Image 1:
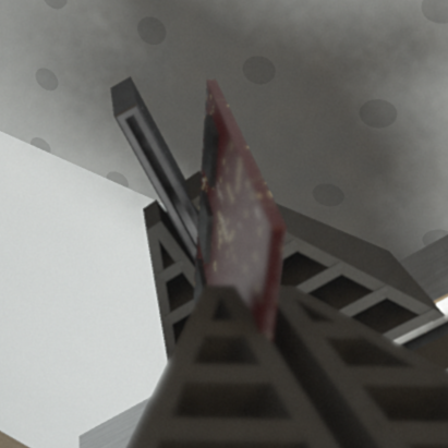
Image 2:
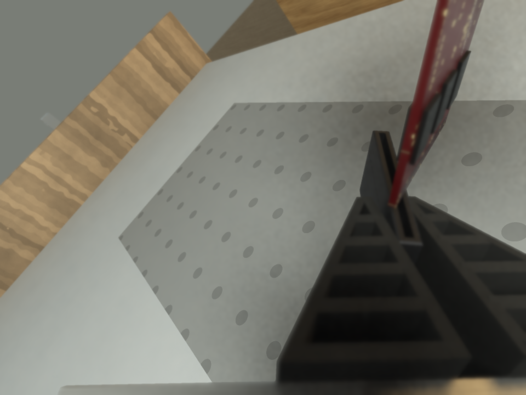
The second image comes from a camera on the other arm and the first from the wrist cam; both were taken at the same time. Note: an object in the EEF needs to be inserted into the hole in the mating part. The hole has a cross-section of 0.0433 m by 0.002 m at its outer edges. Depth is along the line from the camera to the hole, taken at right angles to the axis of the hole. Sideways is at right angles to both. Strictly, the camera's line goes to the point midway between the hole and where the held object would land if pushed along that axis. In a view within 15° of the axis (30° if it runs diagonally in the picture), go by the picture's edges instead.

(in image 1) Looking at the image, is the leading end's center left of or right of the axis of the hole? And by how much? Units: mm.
5.8 mm right
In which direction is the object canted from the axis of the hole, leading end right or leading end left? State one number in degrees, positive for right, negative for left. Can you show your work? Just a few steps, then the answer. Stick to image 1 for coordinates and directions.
Leading end at (204, 189)
30 mm back along its center line: (223, 260)
If it were straight, that would be at (231, 257)
The difference has a component of 8.4 px left
At about 6.62 px/mm, that's 8.4 / 6.62 = 1.3 mm
Its back end leans asin(1.3 / 30) = 2° that way, so its leading end points right
=> 2
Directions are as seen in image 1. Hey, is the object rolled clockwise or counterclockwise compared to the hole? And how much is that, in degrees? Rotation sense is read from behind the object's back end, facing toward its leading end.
28° clockwise
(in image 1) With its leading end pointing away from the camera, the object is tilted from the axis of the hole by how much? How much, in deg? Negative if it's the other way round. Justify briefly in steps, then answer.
If it were straight, the object would be seen about 23° from end-on
It's seen about 23° from end-on
Its back end leans 23 - 23 = 0°
=> 0
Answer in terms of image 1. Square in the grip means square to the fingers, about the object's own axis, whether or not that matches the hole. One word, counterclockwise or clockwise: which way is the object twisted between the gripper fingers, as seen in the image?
counterclockwise
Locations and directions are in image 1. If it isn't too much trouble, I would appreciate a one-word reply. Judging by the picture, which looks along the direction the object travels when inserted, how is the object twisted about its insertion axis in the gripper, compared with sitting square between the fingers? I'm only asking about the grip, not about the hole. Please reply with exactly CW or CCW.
CCW
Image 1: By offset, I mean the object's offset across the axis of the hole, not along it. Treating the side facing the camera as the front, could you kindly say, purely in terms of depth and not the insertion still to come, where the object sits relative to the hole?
In front of it
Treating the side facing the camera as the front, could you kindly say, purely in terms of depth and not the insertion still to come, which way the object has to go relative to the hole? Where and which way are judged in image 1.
Toward the back
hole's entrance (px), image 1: (178, 206)
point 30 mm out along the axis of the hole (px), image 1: (198, 274)
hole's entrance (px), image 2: (393, 175)
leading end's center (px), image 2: (420, 158)
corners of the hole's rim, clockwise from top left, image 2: (378, 132), (385, 132), (414, 238), (404, 237)
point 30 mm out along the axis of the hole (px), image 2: (428, 56)
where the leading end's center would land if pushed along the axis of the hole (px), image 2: (416, 171)
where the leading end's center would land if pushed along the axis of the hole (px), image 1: (201, 182)
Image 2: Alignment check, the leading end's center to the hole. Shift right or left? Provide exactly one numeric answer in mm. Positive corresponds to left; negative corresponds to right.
5.0
